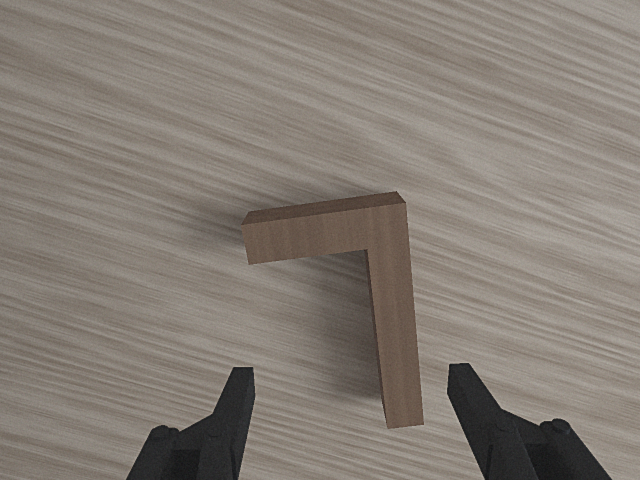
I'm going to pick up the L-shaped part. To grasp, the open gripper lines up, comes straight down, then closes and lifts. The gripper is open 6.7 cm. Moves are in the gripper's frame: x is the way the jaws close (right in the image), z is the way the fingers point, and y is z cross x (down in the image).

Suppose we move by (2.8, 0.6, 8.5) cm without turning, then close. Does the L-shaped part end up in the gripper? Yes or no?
Yes
